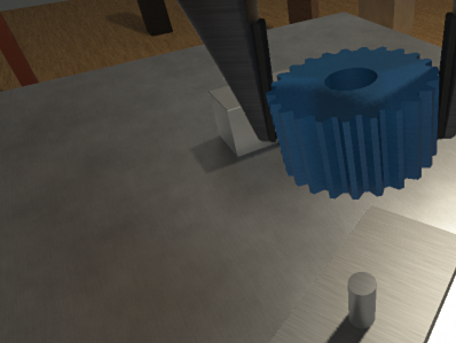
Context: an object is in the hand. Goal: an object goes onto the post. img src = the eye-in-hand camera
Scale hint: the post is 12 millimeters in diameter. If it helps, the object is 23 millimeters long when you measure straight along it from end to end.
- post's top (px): [362, 283]
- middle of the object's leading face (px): [358, 149]
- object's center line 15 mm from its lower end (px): [353, 105]
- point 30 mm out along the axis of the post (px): [362, 231]
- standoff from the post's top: 67 mm
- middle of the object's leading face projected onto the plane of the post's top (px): [358, 285]
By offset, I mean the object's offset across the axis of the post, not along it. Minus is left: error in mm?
-1 mm
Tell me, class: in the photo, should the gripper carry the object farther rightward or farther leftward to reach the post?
It should carry it farther rightward.
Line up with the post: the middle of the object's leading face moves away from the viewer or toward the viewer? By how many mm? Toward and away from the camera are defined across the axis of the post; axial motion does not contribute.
1 mm away
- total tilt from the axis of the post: 5°
